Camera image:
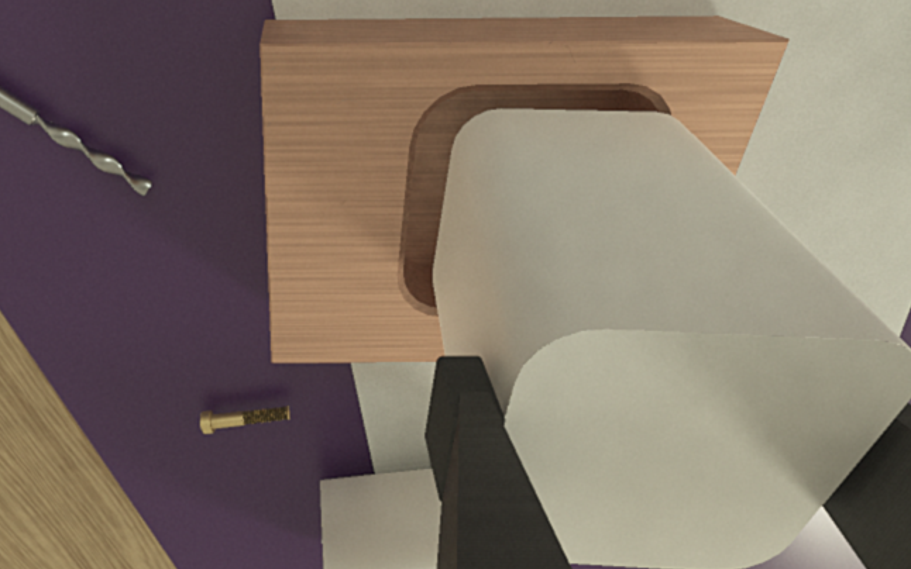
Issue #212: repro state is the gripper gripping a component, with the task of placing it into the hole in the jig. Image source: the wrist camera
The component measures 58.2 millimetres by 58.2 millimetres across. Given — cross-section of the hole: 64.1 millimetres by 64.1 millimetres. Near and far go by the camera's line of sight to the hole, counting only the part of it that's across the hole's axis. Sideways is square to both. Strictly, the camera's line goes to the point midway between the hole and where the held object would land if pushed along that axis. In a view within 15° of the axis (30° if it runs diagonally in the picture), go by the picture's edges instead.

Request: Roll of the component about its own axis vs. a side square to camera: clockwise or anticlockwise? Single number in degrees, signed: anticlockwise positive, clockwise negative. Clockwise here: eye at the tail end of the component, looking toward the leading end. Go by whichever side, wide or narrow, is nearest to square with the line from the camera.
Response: -34
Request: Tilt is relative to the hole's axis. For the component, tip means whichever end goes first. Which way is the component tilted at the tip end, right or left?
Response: Right
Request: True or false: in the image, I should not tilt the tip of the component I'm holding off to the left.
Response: False
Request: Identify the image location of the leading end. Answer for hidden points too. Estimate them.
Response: (549, 217)
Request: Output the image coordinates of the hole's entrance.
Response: (525, 213)
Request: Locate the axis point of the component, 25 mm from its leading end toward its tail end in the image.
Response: (571, 266)
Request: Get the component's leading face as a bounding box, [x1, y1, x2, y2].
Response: [428, 107, 701, 308]
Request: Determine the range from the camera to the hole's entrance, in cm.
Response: 19.9 cm
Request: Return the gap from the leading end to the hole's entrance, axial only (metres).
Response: 0.0038
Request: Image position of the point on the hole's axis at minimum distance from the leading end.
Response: (529, 218)
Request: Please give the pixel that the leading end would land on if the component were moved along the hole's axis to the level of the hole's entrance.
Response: (544, 212)
